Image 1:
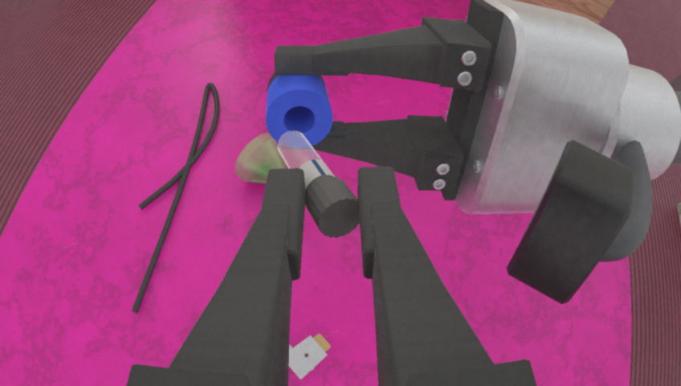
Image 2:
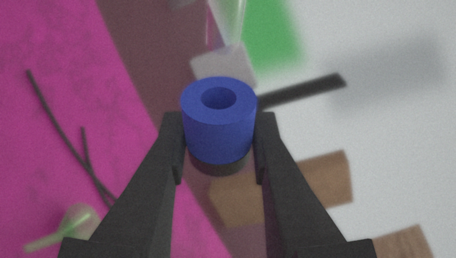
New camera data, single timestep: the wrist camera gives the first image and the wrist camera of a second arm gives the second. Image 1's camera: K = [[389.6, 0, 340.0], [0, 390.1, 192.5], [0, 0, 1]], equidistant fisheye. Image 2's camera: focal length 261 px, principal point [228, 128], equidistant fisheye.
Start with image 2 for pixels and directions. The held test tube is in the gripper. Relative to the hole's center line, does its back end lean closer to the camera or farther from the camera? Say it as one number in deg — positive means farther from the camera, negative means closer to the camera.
-15
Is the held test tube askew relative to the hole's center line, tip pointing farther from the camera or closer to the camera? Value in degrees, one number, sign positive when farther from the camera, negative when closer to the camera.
15
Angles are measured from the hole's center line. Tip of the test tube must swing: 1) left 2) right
2
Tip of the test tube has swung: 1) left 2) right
1
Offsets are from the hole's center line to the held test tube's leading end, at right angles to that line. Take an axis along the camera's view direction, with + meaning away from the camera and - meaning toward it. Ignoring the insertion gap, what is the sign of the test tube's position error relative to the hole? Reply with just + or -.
+
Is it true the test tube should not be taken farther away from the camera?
Yes
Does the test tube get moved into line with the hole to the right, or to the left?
left
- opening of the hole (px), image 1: [299, 120]
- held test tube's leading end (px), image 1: [290, 143]
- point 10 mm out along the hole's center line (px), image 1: [300, 134]
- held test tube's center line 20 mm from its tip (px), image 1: [311, 174]
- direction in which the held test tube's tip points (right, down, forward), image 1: [-0.40, -0.55, 0.73]
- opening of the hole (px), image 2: [218, 97]
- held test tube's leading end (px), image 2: [222, 44]
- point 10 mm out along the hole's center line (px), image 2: [218, 71]
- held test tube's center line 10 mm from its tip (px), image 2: [224, 17]
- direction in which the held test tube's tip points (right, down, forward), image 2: [-0.08, 0.48, 0.87]
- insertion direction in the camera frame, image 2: [-0.02, 0.70, 0.72]
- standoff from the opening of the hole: 1.7 cm
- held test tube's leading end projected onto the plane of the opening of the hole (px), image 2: [222, 90]
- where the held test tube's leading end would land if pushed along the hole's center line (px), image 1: [289, 117]
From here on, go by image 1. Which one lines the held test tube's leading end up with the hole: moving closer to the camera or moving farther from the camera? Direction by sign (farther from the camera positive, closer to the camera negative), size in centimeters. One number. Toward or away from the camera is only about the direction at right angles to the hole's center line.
0.1
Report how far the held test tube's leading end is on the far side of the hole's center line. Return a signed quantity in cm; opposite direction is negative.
-0.1
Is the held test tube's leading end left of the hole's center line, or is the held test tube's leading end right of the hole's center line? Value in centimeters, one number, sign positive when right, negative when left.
-0.4
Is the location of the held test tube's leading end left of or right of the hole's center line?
left
